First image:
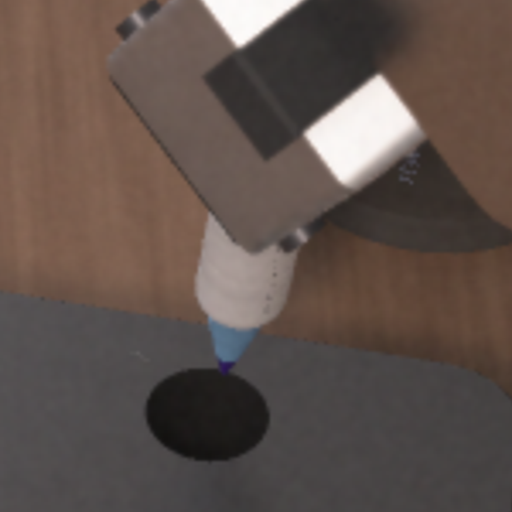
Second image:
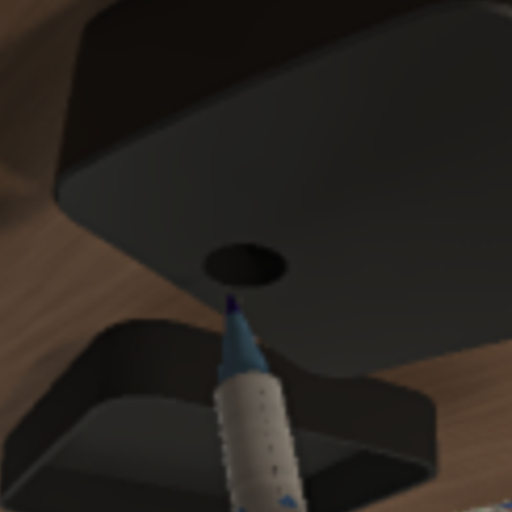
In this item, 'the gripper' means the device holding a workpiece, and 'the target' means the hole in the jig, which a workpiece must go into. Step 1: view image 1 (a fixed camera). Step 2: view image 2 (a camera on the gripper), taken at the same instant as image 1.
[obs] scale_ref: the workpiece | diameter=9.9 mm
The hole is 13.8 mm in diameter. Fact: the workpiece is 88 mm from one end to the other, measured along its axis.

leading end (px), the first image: (224, 370)
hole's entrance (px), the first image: (207, 414)
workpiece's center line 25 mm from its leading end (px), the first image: (247, 259)
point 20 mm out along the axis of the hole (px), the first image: (226, 292)
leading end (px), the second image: (230, 296)
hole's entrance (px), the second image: (245, 266)
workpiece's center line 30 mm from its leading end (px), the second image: (259, 455)
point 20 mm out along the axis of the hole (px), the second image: (241, 377)
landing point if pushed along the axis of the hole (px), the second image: (231, 267)
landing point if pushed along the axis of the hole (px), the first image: (219, 402)
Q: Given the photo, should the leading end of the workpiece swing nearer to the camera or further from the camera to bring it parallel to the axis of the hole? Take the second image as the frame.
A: nearer
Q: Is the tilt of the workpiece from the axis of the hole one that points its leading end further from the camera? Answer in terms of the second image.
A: yes
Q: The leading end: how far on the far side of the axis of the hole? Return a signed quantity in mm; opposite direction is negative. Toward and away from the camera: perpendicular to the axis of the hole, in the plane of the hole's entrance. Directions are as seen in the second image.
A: 0.4
